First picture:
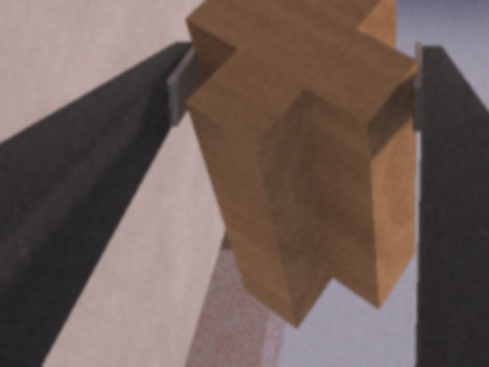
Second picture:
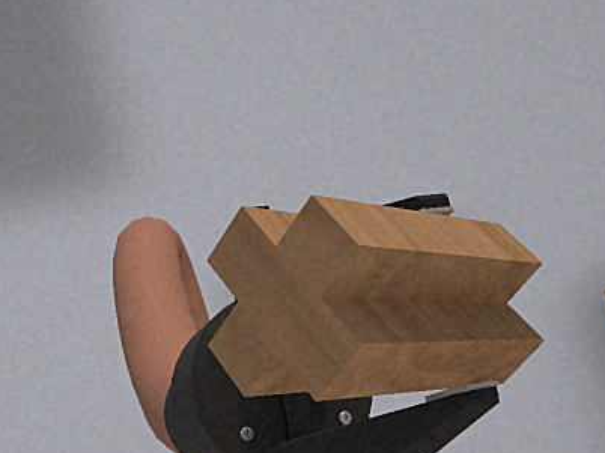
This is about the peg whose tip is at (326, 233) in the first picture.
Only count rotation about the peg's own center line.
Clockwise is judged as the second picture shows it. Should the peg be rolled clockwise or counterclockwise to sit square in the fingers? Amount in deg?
clockwise, 31°
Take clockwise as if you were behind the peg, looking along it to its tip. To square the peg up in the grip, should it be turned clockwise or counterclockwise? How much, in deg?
counterclockwise, 31°
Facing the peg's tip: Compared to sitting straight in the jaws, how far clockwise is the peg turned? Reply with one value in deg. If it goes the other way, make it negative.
-31
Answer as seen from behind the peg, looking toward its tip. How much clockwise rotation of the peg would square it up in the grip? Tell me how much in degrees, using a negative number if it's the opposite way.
-31
